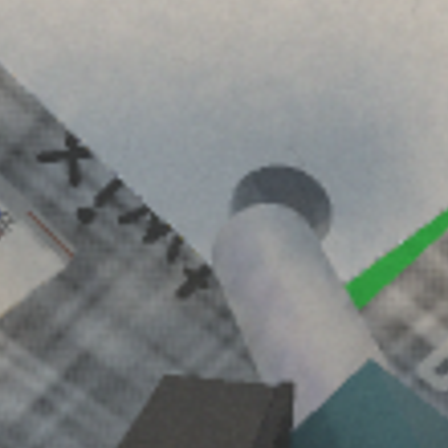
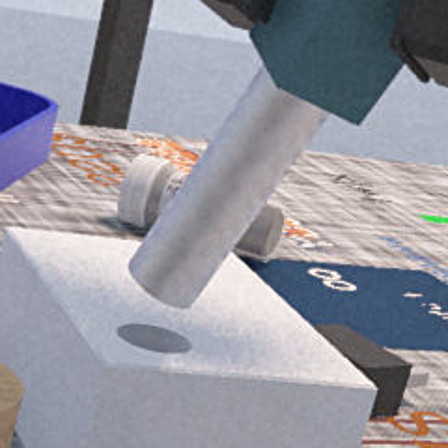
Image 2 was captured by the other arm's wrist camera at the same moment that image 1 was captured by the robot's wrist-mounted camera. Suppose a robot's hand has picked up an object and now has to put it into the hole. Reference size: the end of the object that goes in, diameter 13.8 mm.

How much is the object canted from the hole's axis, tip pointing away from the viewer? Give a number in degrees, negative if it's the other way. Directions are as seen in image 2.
9
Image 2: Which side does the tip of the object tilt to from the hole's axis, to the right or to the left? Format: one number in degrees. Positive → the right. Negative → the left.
-20
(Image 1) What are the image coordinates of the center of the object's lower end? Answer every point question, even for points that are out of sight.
(263, 250)
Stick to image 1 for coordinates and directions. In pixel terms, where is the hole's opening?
(281, 212)
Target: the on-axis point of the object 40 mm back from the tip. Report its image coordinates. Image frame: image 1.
(352, 429)
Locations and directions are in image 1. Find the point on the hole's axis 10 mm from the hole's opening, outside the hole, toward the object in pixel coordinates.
(271, 247)
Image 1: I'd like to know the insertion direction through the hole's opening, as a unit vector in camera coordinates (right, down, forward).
[0.06, -0.52, 0.85]
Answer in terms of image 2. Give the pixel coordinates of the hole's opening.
(154, 338)
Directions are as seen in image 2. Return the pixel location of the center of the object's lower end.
(160, 282)
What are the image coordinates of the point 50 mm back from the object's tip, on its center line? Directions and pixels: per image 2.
(324, 49)
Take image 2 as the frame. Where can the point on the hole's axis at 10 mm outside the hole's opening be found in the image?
(166, 286)
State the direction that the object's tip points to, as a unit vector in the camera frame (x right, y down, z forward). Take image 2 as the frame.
[-0.50, 0.70, 0.52]
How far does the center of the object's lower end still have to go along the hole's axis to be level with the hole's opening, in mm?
10.4 mm
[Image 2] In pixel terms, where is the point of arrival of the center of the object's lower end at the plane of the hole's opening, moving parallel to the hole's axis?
(148, 337)
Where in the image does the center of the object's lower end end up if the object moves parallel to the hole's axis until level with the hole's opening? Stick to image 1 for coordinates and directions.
(273, 214)
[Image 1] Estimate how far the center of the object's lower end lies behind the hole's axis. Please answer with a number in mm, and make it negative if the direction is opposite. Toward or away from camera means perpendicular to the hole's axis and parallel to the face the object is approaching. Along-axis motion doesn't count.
0.6
